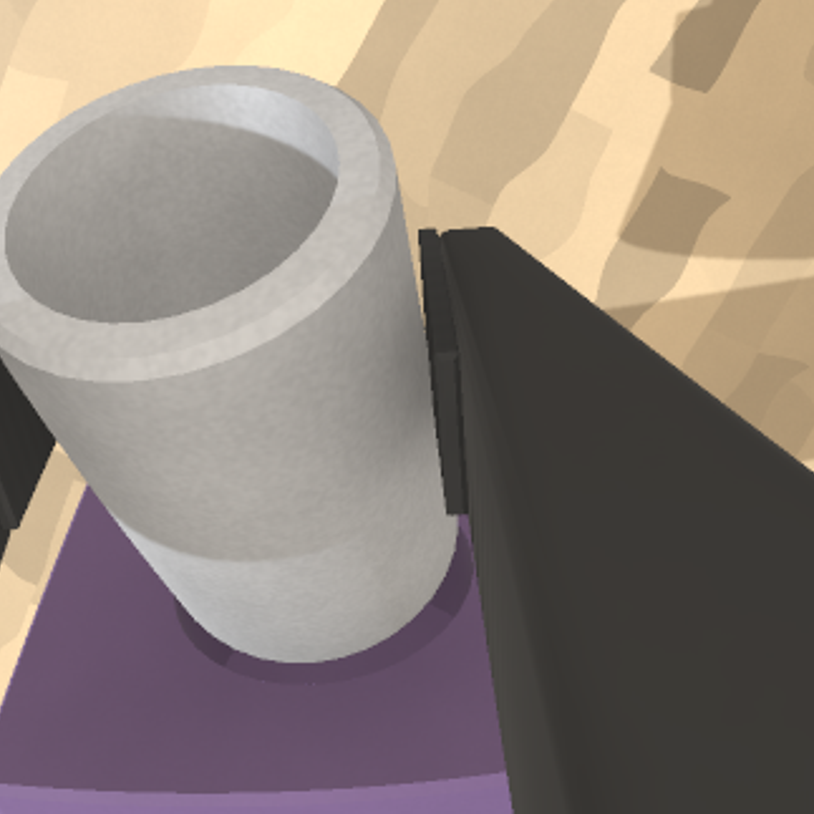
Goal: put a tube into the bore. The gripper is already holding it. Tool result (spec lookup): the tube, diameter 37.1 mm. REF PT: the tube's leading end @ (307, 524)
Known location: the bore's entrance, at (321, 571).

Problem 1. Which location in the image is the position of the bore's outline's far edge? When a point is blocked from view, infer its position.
(300, 486)
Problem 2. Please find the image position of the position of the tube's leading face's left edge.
(166, 558)
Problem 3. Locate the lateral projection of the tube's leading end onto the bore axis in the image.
(308, 515)
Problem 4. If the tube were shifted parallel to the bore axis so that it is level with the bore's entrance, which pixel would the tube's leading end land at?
(321, 580)
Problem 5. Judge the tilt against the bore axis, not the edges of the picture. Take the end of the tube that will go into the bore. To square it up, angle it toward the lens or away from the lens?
Toward the lens
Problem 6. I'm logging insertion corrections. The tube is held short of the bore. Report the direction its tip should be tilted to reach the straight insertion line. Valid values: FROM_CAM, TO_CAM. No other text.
TO_CAM
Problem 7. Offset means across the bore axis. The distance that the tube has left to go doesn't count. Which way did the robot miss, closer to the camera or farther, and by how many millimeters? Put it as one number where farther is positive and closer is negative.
-1.7 mm
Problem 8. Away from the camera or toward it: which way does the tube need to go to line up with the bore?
away
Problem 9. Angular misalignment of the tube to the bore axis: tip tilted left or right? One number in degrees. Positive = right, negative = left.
6
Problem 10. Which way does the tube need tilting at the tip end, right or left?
Left
